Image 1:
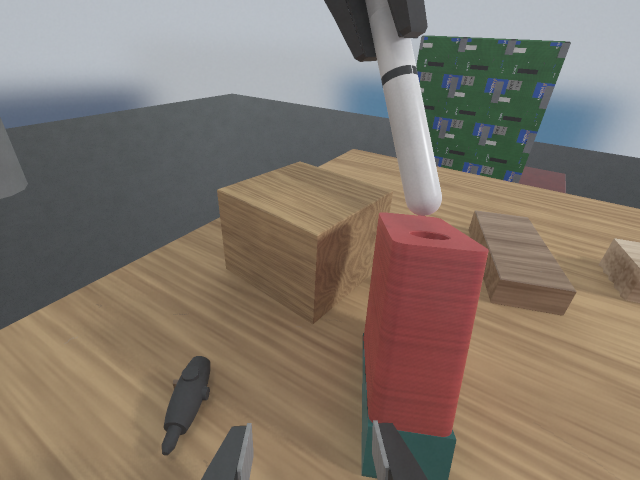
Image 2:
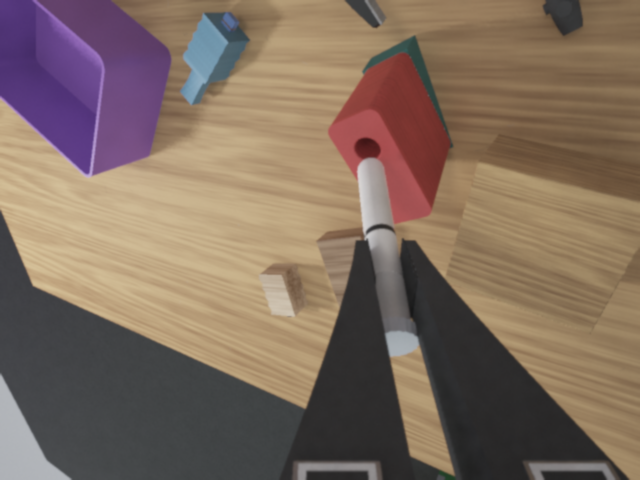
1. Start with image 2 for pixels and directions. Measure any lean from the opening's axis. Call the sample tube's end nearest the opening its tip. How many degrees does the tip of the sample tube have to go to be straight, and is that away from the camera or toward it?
7°, toward the camera
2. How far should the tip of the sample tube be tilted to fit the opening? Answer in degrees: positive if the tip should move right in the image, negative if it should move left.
+19°
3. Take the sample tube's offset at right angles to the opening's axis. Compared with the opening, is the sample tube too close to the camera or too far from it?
Too far
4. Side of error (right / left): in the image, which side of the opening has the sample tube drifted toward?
Right
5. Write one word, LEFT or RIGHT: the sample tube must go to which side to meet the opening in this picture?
LEFT
